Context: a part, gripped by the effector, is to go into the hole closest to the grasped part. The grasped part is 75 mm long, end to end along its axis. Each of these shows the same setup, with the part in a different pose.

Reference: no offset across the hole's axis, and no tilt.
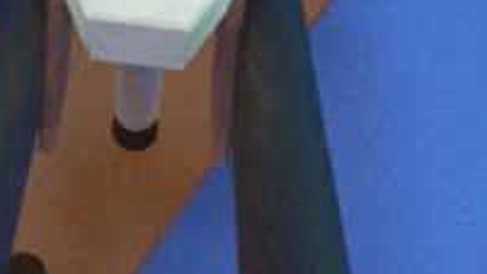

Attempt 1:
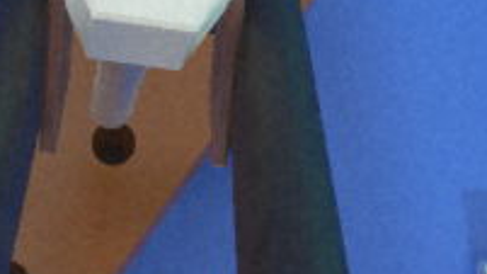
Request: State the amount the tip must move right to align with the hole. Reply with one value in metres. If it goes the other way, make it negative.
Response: 0.0004

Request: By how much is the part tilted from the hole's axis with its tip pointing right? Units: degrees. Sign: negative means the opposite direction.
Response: -3

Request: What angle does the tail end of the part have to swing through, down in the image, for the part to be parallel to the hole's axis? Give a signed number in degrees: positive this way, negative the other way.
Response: 0

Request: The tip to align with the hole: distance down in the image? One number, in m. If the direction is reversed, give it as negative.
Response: 0.0000
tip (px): (111,107)
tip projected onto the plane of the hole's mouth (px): (111,142)

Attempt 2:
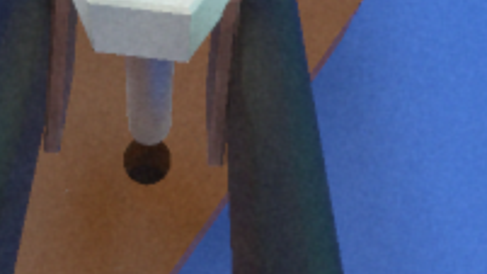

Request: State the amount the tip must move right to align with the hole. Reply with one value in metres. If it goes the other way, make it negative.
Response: -0.0001

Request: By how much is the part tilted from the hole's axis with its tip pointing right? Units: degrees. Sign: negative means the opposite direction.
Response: 1

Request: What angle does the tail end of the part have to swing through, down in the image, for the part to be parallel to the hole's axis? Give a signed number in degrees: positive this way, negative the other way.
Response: 2

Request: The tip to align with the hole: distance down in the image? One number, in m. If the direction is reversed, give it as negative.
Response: 0.0028
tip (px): (149,123)
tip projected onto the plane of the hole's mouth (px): (148,140)

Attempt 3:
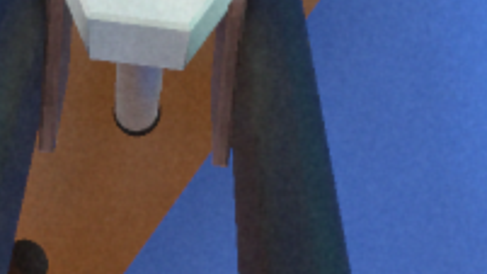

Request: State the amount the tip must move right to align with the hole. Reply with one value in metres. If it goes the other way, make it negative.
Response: 0.0000

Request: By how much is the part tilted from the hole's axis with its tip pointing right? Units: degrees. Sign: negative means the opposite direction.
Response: -1

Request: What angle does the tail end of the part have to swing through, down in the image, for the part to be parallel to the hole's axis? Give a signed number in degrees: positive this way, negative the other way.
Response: 9

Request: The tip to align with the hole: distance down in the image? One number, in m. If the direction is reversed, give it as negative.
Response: 0.0000
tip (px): (136,109)
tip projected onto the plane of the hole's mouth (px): (136,111)

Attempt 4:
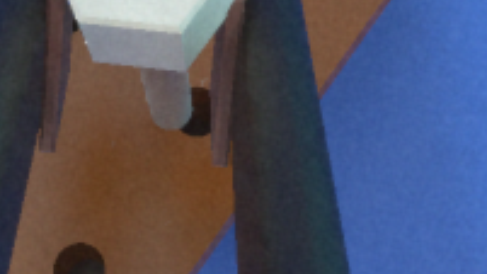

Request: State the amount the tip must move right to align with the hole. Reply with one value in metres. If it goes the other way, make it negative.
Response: 0.0037

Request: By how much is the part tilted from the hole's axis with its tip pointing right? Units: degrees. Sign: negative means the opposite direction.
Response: 2

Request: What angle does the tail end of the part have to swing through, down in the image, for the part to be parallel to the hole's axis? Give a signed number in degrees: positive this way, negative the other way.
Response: 0

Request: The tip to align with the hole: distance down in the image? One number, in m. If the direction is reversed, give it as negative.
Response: 0.0002
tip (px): (171,108)
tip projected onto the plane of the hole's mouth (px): (171,110)

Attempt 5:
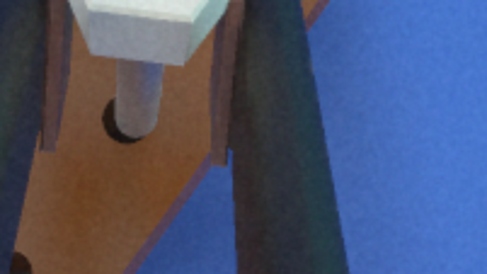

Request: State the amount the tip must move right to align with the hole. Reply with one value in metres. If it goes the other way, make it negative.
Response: -0.0013

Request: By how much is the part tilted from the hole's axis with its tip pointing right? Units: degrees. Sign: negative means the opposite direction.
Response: 0

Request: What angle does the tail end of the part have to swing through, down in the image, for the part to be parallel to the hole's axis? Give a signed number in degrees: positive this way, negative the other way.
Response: 0

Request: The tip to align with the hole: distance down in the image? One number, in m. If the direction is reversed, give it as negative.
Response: -0.0002
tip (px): (136,116)
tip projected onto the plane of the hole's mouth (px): (136,119)

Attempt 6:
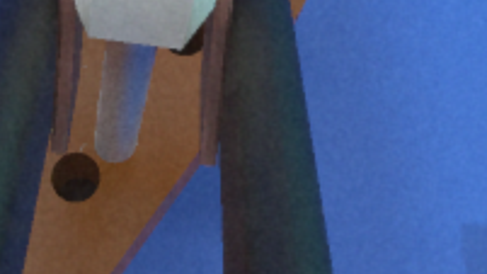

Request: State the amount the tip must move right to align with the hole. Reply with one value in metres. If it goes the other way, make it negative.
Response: -0.0056

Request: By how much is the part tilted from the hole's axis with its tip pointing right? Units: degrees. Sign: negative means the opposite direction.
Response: -3

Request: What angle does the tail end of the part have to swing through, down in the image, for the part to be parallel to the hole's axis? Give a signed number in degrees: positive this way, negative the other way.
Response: 6

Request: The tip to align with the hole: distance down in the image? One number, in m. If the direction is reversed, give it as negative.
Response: 0.0033
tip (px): (115,141)
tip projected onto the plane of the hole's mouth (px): (115,154)

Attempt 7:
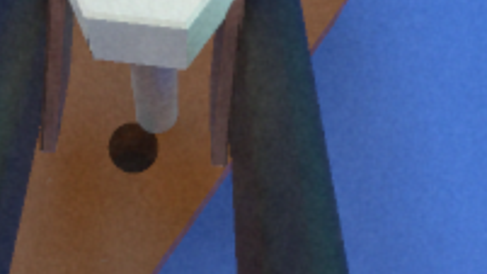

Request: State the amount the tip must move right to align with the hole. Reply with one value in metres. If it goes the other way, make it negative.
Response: -0.0032

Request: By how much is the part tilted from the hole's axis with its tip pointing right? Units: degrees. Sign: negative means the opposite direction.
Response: 2

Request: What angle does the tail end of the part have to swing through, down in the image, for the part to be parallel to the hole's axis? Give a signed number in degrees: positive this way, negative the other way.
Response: 0

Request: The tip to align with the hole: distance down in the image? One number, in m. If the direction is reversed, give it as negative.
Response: 0.0045
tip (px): (156,112)
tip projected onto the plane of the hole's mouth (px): (156,115)
